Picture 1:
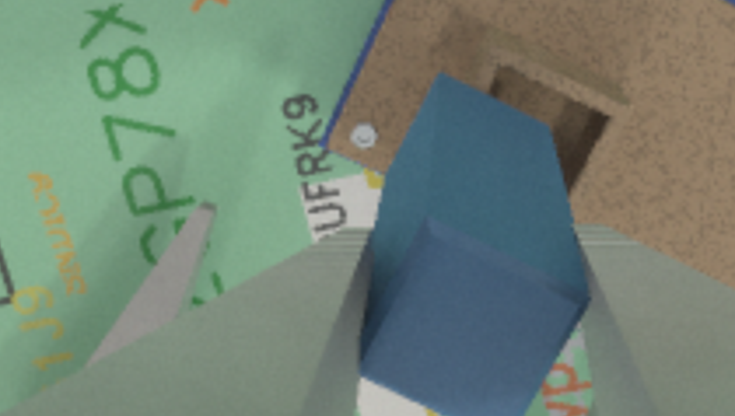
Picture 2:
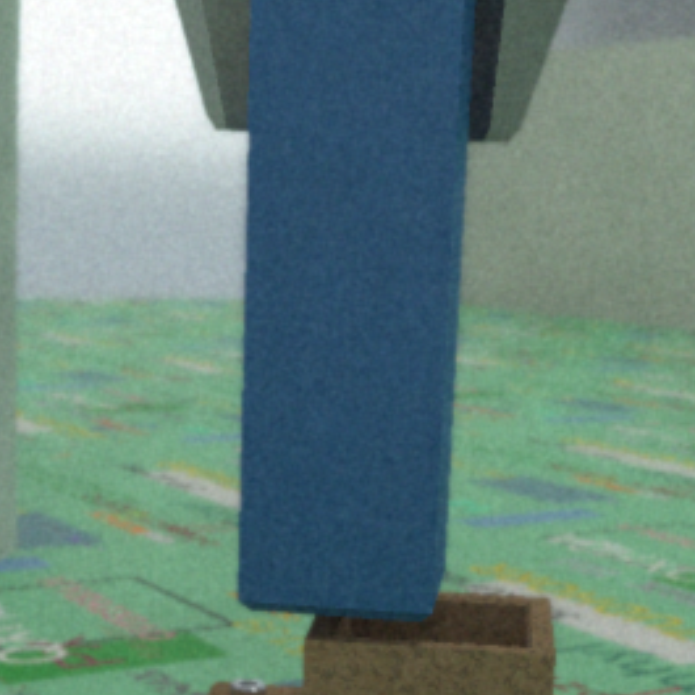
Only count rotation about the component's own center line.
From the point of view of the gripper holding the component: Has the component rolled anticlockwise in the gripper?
no
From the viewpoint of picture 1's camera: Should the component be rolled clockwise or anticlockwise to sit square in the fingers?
anticlockwise
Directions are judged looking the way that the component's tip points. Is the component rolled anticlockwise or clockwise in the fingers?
clockwise
